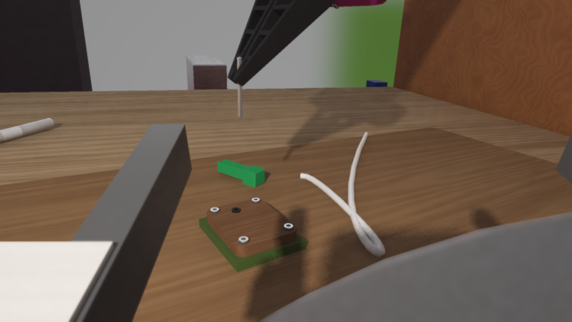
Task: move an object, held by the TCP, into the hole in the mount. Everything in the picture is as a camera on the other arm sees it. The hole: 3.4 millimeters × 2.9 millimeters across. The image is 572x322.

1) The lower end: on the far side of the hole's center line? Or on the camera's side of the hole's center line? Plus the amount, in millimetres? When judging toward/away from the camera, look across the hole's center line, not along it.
2.0 mm to the camera's side

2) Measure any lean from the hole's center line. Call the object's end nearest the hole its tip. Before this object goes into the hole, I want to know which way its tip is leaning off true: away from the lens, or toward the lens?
Away from the lens

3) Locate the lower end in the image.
x=240, y=116

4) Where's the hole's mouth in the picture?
x=236, y=209

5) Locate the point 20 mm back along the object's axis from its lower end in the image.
x=239, y=84

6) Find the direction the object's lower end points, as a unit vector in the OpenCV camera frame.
[-0.03, 0.91, 0.42]

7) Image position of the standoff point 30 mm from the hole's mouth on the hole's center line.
x=235, y=168

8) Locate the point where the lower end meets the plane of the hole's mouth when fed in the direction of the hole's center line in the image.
x=241, y=210

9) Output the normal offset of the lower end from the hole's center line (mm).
3.9
